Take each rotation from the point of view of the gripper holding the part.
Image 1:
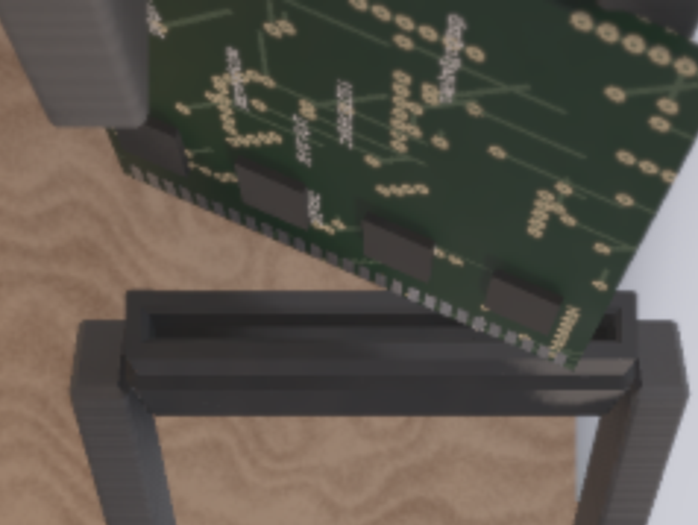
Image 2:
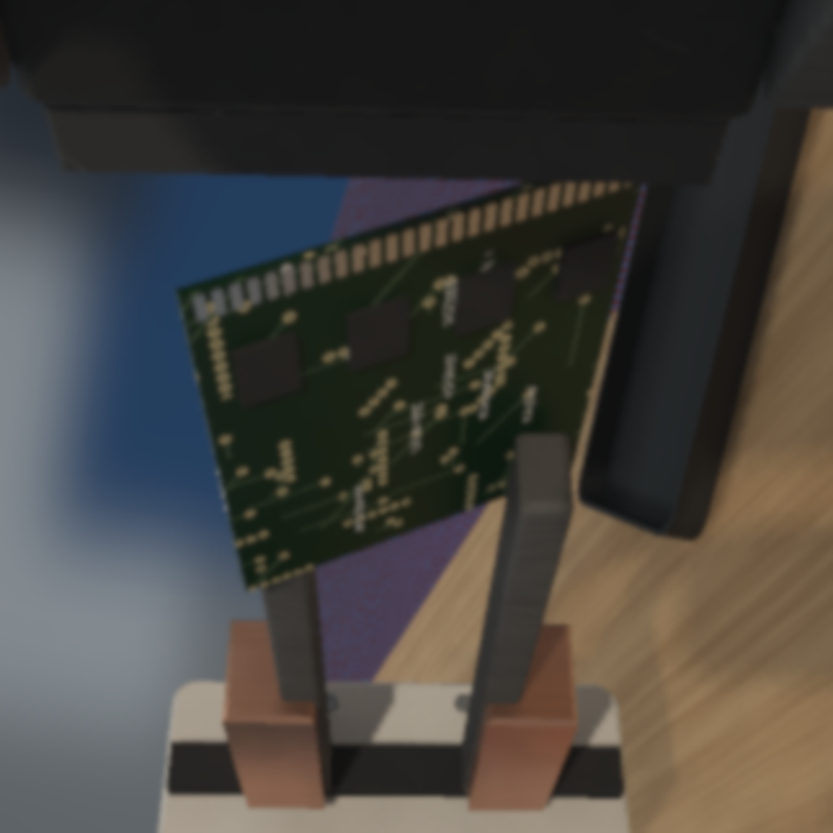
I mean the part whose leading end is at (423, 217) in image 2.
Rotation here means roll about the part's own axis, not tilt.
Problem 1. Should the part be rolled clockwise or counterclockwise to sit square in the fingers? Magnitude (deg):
24.1° counterclockwise

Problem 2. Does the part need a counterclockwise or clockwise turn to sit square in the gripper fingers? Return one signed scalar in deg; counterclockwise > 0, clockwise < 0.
24.1

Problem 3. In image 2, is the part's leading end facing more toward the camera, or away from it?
toward
